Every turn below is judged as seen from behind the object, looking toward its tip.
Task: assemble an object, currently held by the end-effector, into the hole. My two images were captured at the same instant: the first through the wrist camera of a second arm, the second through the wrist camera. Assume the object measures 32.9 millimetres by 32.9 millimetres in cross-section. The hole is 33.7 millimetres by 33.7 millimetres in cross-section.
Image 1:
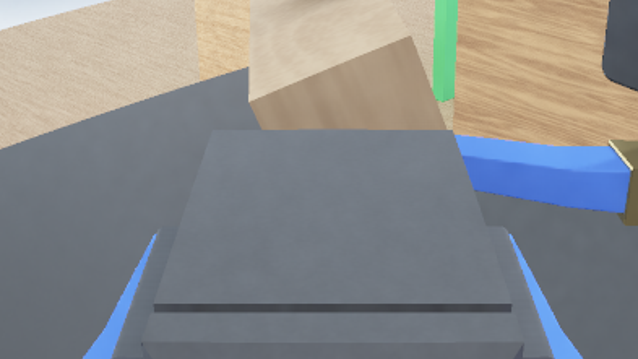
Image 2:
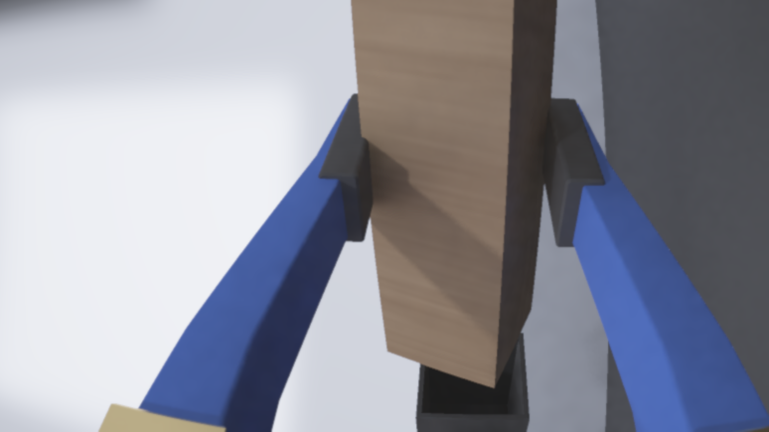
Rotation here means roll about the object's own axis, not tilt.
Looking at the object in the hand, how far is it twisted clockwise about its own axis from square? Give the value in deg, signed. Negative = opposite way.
+22
